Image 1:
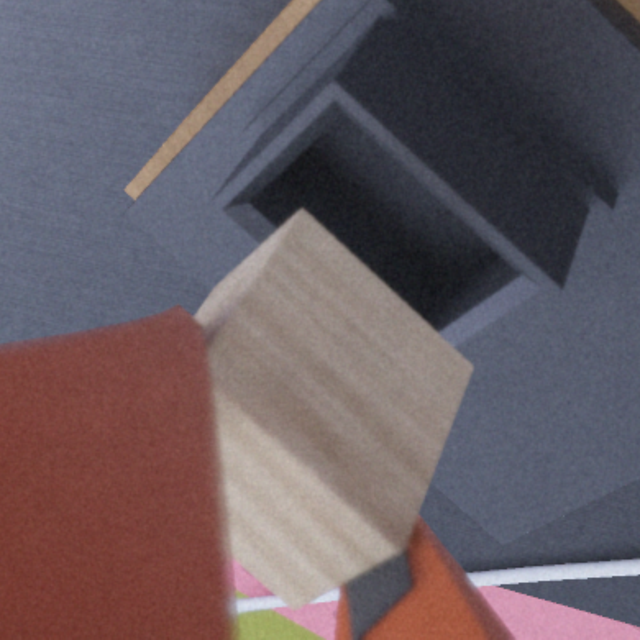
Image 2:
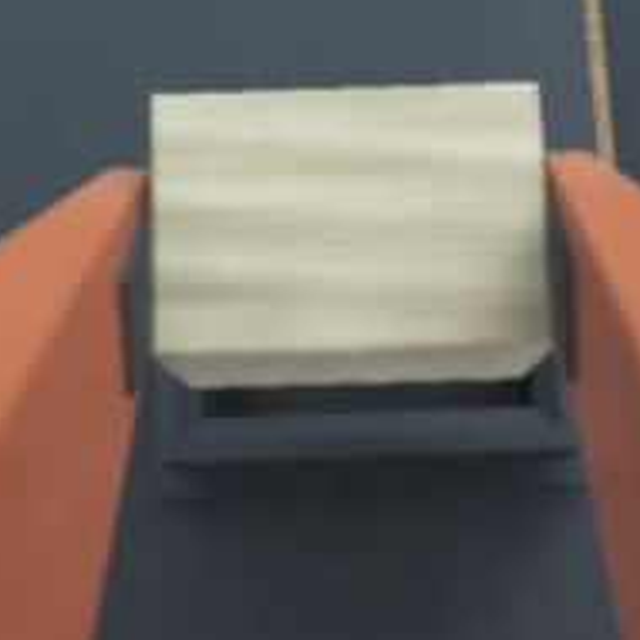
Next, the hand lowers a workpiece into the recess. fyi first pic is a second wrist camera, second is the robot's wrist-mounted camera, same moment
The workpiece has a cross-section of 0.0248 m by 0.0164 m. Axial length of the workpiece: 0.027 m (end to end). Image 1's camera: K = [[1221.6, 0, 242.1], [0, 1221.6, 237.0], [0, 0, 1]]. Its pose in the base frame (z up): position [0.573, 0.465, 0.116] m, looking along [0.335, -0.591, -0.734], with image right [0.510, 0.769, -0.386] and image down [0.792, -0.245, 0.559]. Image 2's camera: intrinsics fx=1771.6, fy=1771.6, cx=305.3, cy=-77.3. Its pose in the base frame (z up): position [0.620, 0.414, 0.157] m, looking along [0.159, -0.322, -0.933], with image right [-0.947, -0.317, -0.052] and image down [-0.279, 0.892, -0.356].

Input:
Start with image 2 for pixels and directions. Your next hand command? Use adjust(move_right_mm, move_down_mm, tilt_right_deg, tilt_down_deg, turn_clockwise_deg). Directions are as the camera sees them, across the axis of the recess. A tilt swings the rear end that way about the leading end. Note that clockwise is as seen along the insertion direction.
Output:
adjust(0.4, -1.0, -1, -2, 0)
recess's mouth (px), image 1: (375, 247)
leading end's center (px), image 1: (341, 324)
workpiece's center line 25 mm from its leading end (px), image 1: (257, 479)
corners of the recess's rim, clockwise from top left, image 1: (242, 212), (337, 121), (518, 285), (408, 360)
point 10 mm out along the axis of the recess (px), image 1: (348, 297)
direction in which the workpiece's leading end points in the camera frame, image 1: [0.37, -0.53, 0.76]
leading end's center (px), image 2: (352, 273)
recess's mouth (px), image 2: (361, 291)
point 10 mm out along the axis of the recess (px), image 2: (359, 271)
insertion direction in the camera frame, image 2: [0.05, 0.36, 0.93]
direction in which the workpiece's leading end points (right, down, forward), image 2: [0.03, 0.32, 0.95]
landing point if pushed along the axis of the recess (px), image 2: (357, 304)
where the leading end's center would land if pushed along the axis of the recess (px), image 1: (383, 245)
